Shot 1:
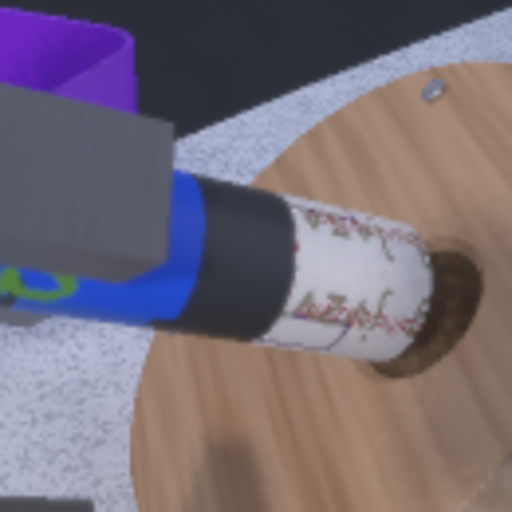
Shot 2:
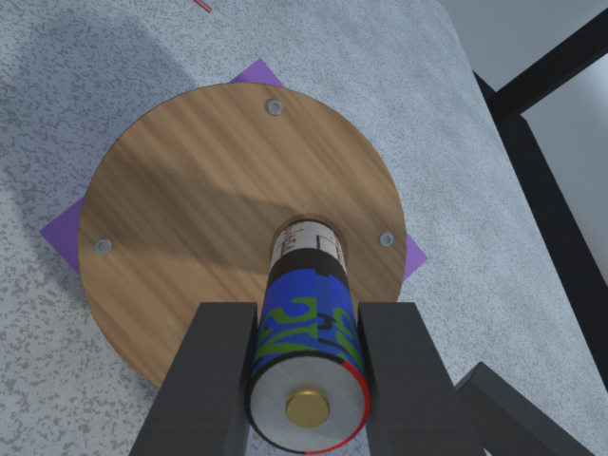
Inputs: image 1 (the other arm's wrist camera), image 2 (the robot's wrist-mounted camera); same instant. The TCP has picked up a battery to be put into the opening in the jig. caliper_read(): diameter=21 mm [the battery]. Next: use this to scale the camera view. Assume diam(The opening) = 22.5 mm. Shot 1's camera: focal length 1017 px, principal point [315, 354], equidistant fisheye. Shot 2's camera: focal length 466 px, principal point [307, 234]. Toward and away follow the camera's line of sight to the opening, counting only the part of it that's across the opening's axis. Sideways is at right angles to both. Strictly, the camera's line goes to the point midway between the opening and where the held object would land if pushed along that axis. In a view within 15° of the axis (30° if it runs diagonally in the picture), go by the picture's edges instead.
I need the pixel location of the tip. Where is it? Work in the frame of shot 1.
[386, 291]
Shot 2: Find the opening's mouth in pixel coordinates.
[309, 253]
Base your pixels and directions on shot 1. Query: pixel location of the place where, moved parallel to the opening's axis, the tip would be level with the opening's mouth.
[406, 308]
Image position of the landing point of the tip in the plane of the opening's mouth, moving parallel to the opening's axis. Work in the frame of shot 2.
[304, 253]
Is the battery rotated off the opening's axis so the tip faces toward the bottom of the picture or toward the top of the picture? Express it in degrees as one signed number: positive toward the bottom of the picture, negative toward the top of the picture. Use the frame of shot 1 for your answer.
-23
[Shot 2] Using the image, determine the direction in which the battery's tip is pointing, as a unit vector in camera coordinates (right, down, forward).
[0.00, -0.32, 0.95]
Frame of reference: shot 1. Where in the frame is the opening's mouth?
[414, 307]
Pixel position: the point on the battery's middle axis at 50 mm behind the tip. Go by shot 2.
[307, 341]
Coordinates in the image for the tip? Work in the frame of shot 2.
[307, 253]
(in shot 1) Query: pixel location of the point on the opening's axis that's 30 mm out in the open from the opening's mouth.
[281, 193]
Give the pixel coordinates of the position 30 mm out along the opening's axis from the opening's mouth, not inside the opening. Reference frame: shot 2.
[329, 252]
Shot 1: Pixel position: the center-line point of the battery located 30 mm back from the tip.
[210, 258]
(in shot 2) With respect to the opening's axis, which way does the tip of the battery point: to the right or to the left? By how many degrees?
right, 9 degrees
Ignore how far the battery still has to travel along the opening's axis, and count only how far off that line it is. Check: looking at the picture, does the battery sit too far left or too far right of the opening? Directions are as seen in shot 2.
Too far left
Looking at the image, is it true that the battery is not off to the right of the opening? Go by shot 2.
Yes
